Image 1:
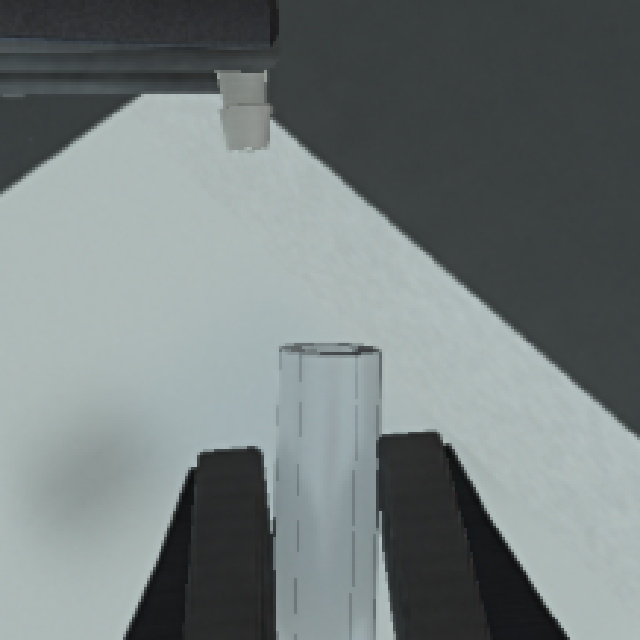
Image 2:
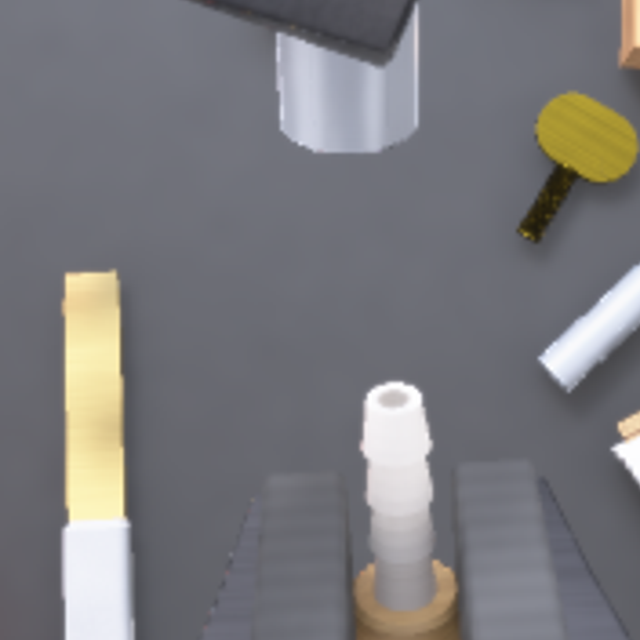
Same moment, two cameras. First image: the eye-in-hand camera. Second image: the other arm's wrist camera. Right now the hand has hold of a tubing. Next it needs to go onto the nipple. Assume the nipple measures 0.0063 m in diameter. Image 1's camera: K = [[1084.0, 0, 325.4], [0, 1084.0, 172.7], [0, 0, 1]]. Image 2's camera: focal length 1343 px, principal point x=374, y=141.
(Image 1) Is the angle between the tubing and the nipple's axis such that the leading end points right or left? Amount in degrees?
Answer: Right, 6 degrees
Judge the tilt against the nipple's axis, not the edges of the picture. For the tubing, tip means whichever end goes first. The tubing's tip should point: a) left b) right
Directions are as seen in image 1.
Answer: a
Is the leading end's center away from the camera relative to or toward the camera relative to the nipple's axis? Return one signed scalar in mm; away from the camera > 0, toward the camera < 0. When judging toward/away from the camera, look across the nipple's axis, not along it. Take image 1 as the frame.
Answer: -0.5
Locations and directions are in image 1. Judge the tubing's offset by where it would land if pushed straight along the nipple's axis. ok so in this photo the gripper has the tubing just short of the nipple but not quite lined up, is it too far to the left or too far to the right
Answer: too far to the right
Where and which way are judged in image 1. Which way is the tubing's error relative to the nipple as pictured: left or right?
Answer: Right
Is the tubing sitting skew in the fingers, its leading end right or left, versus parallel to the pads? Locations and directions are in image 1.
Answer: Right
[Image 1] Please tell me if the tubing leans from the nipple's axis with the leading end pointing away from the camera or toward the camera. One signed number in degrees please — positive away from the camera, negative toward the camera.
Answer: 0
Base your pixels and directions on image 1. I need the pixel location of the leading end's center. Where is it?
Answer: x=330, y=348
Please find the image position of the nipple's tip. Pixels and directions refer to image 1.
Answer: x=248, y=150
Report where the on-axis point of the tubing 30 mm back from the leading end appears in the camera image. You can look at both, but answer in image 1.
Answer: x=323, y=608
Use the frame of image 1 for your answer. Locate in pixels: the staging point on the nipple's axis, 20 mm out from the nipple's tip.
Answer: x=262, y=318
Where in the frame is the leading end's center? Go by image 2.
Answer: x=349, y=123
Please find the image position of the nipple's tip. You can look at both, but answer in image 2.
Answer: x=393, y=398
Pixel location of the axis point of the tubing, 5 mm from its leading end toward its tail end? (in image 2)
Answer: x=348, y=72
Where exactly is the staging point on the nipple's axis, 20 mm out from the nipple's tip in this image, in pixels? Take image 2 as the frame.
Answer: x=380, y=197
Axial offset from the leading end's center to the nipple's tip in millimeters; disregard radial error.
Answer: 24.1 mm
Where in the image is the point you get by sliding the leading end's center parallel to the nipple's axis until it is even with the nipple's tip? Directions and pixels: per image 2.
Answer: x=366, y=358
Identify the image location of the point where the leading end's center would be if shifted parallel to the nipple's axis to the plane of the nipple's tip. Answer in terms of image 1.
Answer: x=312, y=144
